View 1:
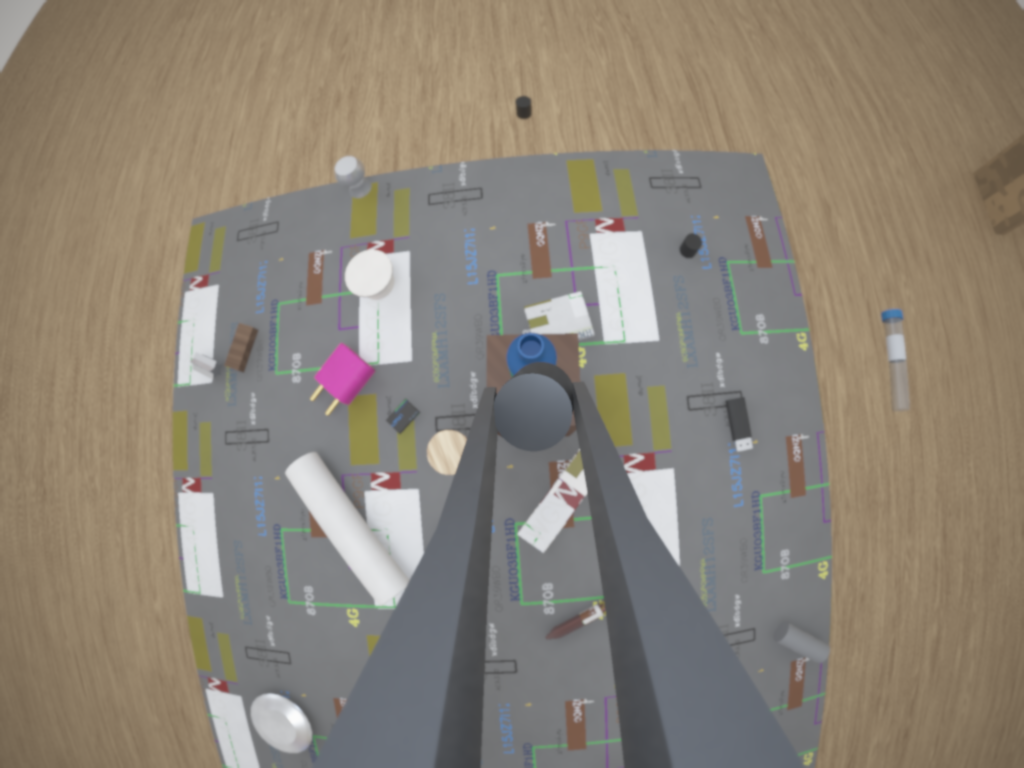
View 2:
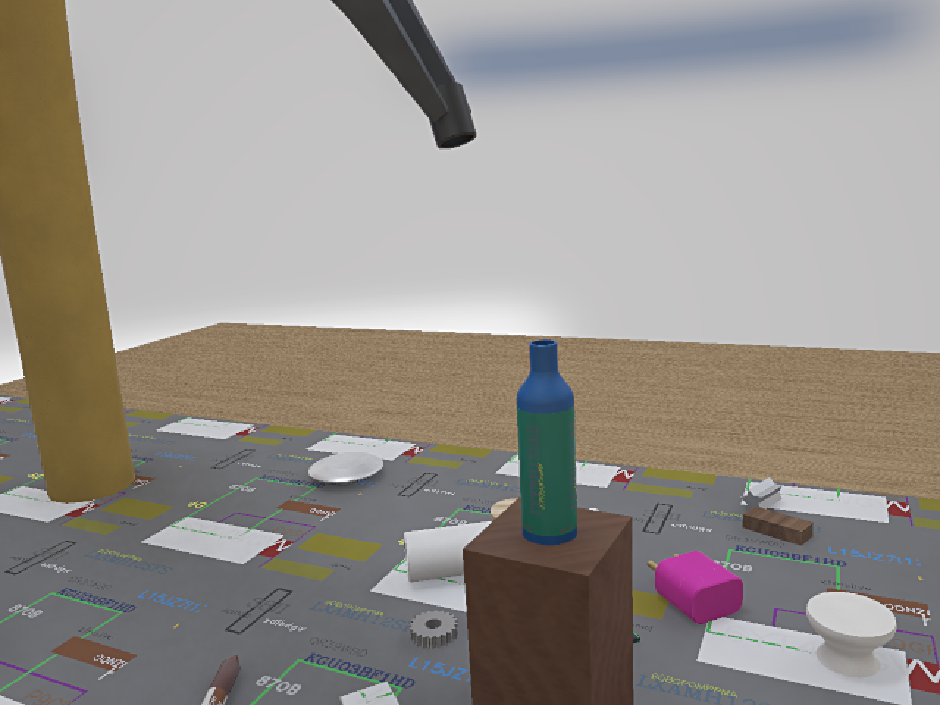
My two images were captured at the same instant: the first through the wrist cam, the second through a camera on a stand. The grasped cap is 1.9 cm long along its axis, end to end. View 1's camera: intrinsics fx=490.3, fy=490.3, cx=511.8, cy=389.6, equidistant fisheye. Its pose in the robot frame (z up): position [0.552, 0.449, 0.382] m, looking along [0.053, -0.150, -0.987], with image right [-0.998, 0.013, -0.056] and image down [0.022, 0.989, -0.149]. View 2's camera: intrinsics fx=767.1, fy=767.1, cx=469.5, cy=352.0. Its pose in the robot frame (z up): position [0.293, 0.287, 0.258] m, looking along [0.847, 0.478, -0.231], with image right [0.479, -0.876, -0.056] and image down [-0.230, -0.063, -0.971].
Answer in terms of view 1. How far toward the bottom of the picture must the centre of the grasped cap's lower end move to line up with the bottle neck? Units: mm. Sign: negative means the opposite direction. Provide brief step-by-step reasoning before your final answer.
Leading end at (541, 394), bottle neck at (530, 345)
Gap along the axis ≈ 76.1 mm
Pushed straight on, it lands at (540, 422)
Its miss has a component of 77.0 px toward the bottom of the picture
Scale that way ≈ 2.52 px/mm
Offset = 77.0 / 2.52 = 30.6 mm
=> -30.6
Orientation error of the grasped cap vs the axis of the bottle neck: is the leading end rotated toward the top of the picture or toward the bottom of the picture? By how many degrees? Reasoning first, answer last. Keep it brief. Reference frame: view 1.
Leading end at (541, 394)
10 mm back along its center line: (537, 403)
If it were straight, that would be at (541, 388)
The difference has a component of 14.8 px toward the bottom of the picture
At about 4.63 px/mm, that's 14.8 / 4.63 = 3.2 mm
Its back end leans asin(3.2 / 10) = 19° that way, so its leading end points toward the top of the picture
=> Up, 19°
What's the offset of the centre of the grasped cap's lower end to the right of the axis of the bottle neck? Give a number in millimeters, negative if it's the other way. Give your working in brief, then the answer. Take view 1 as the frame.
Leading end at (541, 394), bottle neck at (530, 345)
Gap along the axis ≈ 76.1 mm
Pushed straight on, it lands at (540, 422)
Its miss has a component of 9.5 px to the right
Scale that way ≈ 2.55 px/mm
Offset = 9.5 / 2.55 = 3.7 mm
=> +3.7
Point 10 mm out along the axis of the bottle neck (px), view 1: (530, 339)
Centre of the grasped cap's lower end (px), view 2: (457, 141)
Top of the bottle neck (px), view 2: (543, 342)
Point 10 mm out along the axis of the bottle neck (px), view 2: (542, 316)
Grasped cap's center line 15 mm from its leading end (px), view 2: (445, 103)
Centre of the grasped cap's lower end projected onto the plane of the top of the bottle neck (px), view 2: (468, 340)
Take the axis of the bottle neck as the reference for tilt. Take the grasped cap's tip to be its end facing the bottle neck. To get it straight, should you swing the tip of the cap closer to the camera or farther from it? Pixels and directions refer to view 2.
farther
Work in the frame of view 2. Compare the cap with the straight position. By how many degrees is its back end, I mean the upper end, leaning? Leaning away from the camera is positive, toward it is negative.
+14°
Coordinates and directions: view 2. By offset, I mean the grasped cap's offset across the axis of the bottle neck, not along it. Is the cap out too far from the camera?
Yes
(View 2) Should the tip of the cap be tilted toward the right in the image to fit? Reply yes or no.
no
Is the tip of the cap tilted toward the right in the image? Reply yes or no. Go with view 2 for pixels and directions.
yes
